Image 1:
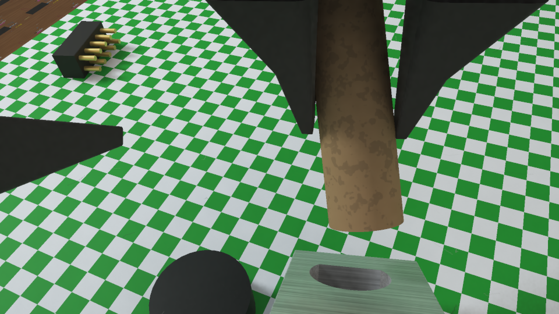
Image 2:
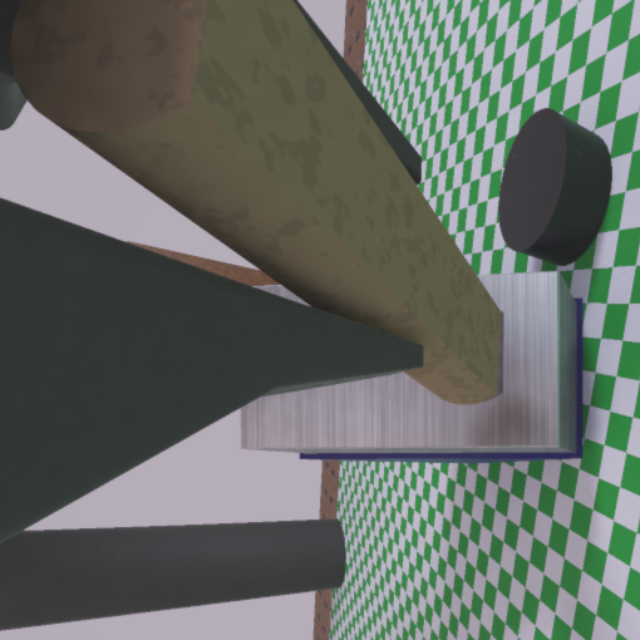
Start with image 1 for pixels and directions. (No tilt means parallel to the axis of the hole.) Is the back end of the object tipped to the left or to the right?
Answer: left

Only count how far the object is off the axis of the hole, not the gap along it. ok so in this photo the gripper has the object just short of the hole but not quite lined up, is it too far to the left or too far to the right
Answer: too far to the right

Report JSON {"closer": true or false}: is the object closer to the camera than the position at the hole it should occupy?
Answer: {"closer": false}

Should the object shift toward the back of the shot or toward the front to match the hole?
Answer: Toward the front

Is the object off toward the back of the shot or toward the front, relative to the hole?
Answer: Toward the back
